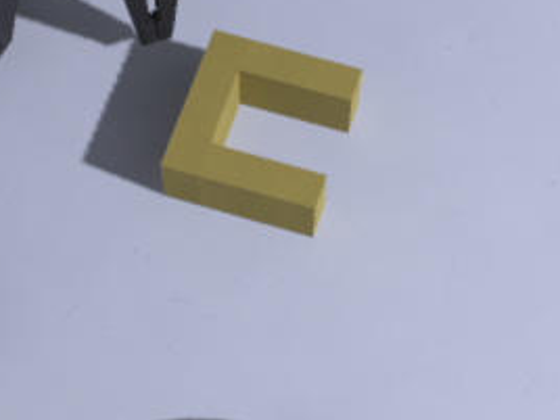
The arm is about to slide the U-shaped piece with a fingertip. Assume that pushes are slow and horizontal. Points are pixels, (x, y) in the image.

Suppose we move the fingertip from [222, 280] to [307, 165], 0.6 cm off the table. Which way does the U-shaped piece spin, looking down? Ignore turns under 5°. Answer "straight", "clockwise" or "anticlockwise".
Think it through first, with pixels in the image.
In the image, it goes mostly up.
The center of mass is at [251, 129]. Projected to the push's height, it's at [251, 139].
The push's line passes right of the center of mass.
Pushing up, right of the center of mass, turns it counterclockwise.
Answer: anticlockwise
